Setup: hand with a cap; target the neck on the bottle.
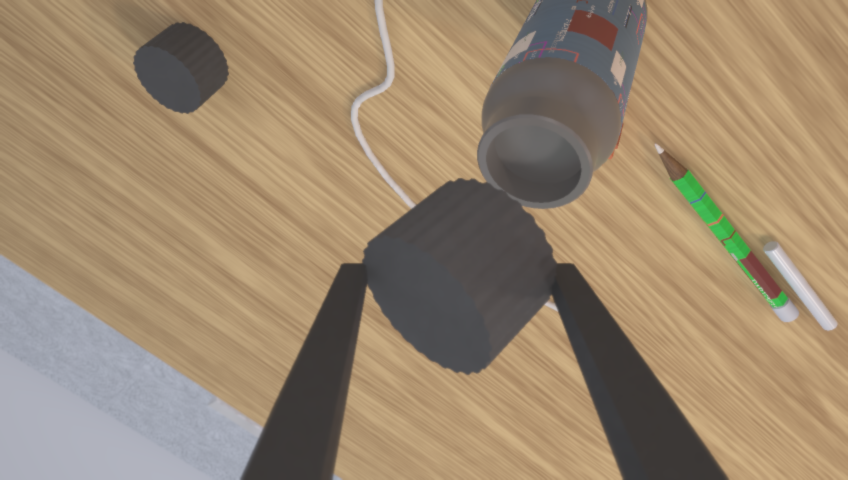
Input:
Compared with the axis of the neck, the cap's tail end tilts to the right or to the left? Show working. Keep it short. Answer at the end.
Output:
Leading end at (490, 246)
20 mm back along its center line: (445, 286)
If it were straight, that would be at (469, 298)
The difference has a component of 26.3 px to the left
At about 3.76 px/mm, that's 26.3 / 3.76 = 7.0 mm
Its tail end leans asin(7.0 / 20) = 20° that way, so its leading end points to the right
=> Left

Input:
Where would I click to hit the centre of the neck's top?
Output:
(532, 166)

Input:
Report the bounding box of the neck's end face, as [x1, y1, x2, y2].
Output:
[478, 118, 589, 208]

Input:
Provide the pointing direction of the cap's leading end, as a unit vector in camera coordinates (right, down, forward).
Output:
[0.66, -0.54, 0.52]

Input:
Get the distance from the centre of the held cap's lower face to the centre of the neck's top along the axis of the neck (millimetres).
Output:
39.8

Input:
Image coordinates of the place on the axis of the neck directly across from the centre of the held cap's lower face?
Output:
(499, 250)

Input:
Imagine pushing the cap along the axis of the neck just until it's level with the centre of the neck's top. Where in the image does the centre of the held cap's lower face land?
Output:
(524, 162)
